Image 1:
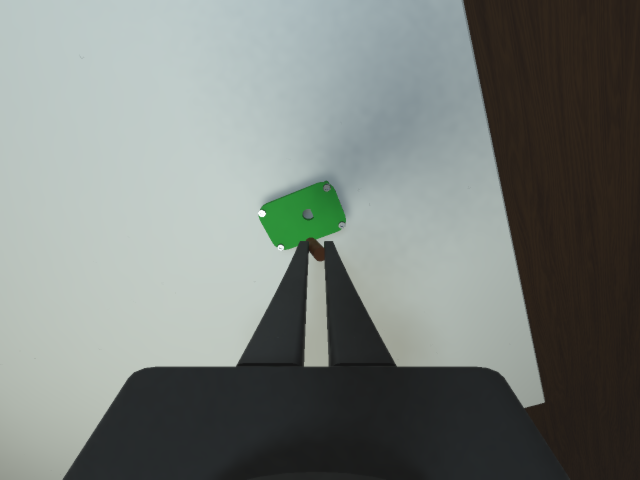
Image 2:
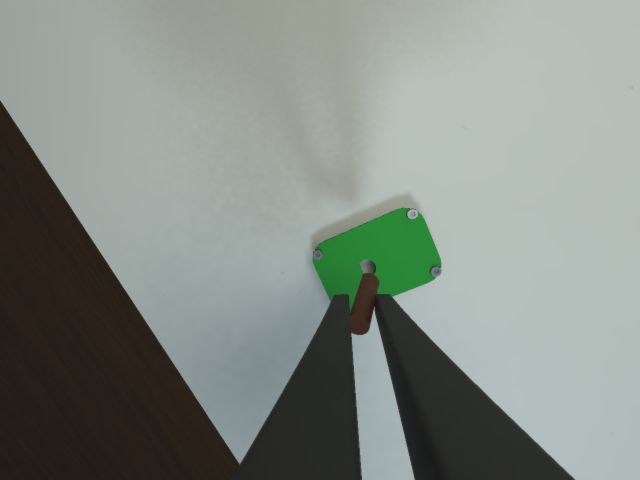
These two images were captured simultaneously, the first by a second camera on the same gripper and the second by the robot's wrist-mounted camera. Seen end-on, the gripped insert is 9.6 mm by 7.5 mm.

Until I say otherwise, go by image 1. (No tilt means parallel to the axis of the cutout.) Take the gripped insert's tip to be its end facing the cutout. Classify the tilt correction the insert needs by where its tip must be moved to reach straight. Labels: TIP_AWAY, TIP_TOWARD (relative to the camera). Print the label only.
TIP_TOWARD
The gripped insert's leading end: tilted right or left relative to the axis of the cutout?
left
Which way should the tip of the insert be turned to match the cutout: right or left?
Right
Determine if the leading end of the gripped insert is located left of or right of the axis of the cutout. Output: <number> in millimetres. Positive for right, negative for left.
+2.5
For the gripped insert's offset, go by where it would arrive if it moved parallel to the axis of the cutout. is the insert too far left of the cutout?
no
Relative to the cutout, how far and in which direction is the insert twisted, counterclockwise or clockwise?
It's twisted 22° clockwise.
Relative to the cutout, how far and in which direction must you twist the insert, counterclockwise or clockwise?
Twist it 22° counterclockwise.
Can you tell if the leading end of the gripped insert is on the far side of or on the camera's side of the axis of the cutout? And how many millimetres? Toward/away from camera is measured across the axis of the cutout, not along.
5.1 mm to the far side
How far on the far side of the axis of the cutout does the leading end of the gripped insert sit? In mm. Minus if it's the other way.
+5.1
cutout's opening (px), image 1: (308, 214)
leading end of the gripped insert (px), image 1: (310, 243)
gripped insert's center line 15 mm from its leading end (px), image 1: (315, 248)
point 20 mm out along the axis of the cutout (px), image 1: (308, 224)
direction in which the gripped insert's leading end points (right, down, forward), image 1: [-0.24, -0.22, 0.94]
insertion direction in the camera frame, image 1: [-0.01, -0.48, 0.88]
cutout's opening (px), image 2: (367, 268)
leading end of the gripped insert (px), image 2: (368, 281)
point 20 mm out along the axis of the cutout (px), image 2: (369, 278)
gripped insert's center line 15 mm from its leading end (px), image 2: (363, 301)
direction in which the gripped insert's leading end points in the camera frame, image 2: [0.31, -0.42, 0.85]
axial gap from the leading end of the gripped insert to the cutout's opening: 41.1 mm
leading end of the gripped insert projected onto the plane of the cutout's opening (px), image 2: (362, 260)
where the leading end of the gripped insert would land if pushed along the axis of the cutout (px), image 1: (311, 220)
